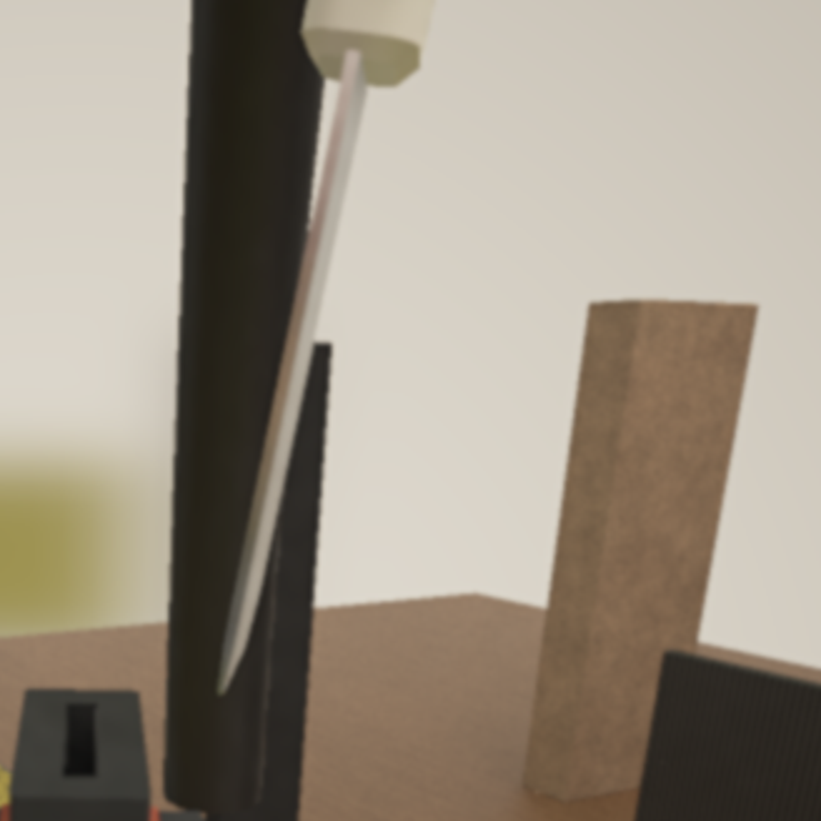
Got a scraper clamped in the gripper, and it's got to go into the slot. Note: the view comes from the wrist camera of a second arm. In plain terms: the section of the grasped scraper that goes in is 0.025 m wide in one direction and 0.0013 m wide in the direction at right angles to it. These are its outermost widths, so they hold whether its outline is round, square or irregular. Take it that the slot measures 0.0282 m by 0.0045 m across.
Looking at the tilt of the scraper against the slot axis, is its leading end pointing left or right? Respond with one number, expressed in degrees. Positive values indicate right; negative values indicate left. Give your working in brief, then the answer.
Leading end at (231, 669)
50 mm back along its center line: (318, 260)
If it were straight, that would be at (261, 255)
The difference has a component of 56.7 px right
At about 8.73 px/mm, that's 56.7 / 8.73 = 6.5 mm
Its rear end leans asin(6.5 / 50) = 7° that way, so its leading end points left
=> -7

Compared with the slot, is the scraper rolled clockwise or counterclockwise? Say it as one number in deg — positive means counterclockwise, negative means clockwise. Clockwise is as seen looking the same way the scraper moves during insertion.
-14

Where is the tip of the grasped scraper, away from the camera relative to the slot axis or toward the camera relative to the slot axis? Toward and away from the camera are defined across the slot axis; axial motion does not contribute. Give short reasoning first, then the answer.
Leading end at (231, 669), slot at (81, 737)
Gap along the axis ≈ 9.9 mm
Pushed straight in, it lands at (226, 738)
Its miss has a component of 4.6 px away from the camera
Scale that way ≈ 2.61 px/mm
Offset = 4.6 / 2.61 = 1.8 mm
=> away

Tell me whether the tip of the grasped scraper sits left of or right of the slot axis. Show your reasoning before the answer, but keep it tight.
Leading end at (231, 669), slot at (81, 737)
Gap along the axis ≈ 9.9 mm
Pushed straight in, it lands at (226, 738)
Its miss has a component of 145.5 px right
Scale that way ≈ 7.38 px/mm
Offset = 145.5 / 7.38 = 19.7 mm
=> right

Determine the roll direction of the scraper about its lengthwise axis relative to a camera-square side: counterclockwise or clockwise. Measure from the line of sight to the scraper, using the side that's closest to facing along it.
clockwise

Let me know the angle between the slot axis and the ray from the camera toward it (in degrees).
69°
